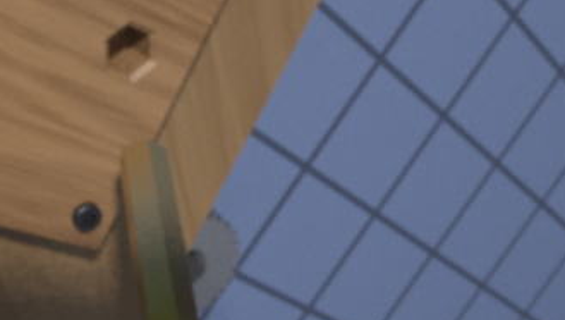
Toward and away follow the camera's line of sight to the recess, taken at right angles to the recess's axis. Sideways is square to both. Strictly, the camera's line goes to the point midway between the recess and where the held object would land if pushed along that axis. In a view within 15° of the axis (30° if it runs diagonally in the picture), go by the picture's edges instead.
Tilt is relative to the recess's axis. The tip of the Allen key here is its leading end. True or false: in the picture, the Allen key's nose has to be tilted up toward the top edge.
False
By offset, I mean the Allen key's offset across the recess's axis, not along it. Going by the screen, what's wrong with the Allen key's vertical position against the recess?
It's low
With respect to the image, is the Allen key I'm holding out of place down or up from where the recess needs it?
down
